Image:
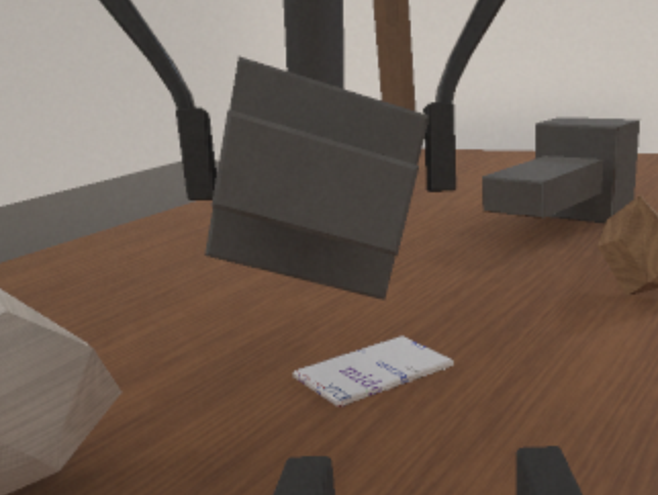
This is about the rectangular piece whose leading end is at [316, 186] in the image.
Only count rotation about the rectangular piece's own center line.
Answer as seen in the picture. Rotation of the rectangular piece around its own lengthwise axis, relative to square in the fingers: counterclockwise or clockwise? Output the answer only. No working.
clockwise
